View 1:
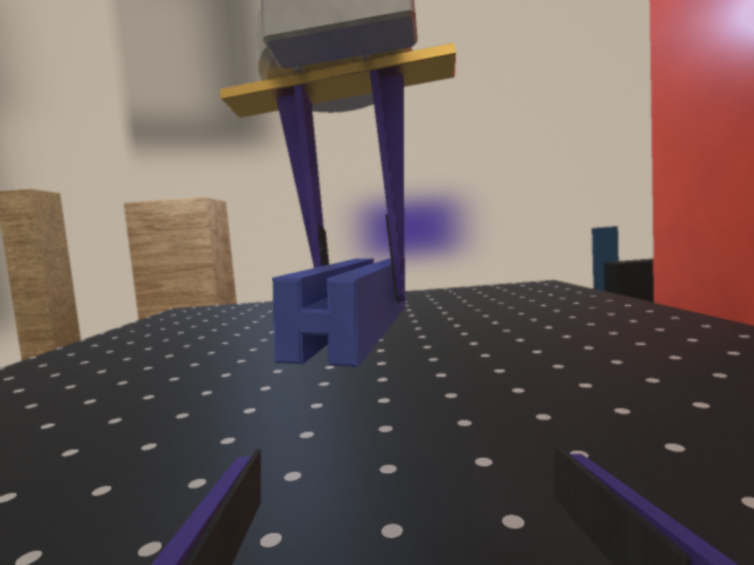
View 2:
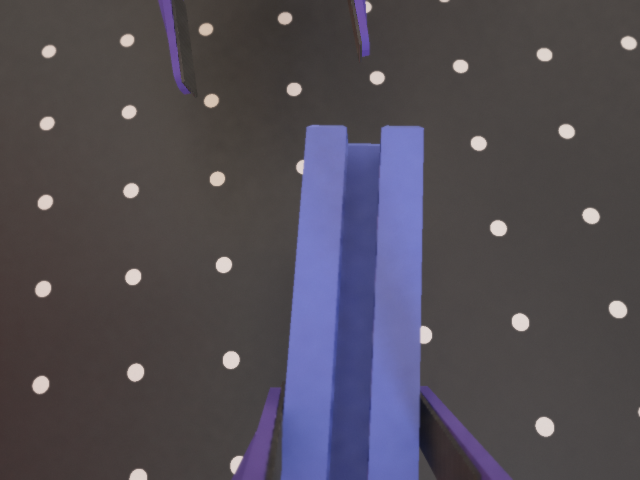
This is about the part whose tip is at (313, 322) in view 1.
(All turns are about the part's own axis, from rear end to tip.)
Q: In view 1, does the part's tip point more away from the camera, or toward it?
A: toward

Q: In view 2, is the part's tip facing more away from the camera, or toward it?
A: away

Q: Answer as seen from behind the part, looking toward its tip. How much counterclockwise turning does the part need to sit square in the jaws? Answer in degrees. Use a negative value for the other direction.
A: -8.2
